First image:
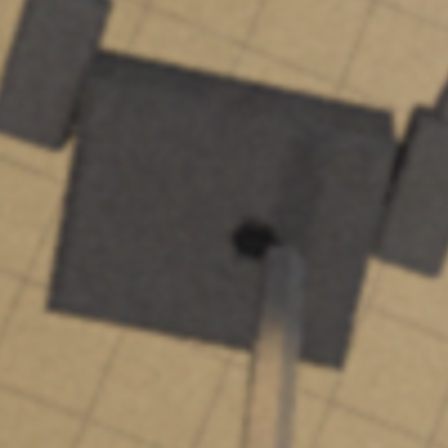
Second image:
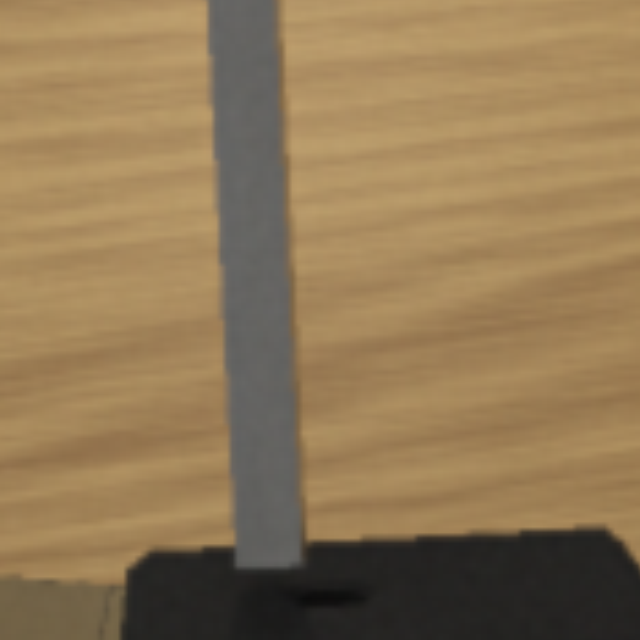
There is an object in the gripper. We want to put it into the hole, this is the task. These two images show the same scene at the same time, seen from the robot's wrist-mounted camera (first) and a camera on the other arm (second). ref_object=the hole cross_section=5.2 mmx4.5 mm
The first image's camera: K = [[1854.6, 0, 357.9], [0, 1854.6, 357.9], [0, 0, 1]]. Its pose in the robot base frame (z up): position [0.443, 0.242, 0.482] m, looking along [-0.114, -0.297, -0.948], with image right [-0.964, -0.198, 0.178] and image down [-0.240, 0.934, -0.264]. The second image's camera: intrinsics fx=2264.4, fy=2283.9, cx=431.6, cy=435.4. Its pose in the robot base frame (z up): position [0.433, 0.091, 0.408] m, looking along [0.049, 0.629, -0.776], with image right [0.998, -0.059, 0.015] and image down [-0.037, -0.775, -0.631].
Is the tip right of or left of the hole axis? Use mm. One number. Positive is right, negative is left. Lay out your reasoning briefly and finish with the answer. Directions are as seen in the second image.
Tip at (272,567), hole at (330,592)
Gap along the axis ≈ 1.5 mm
Pushed straight in, it lands at (273,590)
Its miss has a component of 57.4 px left
Scale that way ≈ 16.08 px/mm
Offset = 57.4 / 16.08 = 3.6 mm
Final answer: -3.6
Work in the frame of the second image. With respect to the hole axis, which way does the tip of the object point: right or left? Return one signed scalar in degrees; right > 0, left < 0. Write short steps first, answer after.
Tip at (272,567)
30 mm back along its center line: (247,77)
If it were straight, that would be at (251,77)
The difference has a component of 4.7 px left
At about 16.68 px/mm, that's 4.7 / 16.68 = 0.3 mm
Its rear end leans asin(0.3 / 30) = 1° that way, so its tip points right
Final answer: 1
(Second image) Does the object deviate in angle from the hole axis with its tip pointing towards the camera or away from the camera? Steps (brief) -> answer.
If it were straight, the object would be seen about 74° from end-on
It's seen about 81° from end-on
Its rear end leans 81 - 74 = 7° away from the camera, so its tip points towards the camera
Final answer: towards
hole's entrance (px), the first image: (253,241)
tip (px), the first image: (282,262)
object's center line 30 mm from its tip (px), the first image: (270,399)
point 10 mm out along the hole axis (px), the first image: (249,270)
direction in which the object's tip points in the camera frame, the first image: [0.00, -0.47, 0.88]
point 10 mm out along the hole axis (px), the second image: (325,434)
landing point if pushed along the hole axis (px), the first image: (282,257)
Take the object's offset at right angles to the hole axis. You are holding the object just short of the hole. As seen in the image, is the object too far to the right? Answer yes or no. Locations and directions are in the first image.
Yes
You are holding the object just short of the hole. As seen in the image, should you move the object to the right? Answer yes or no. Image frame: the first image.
No
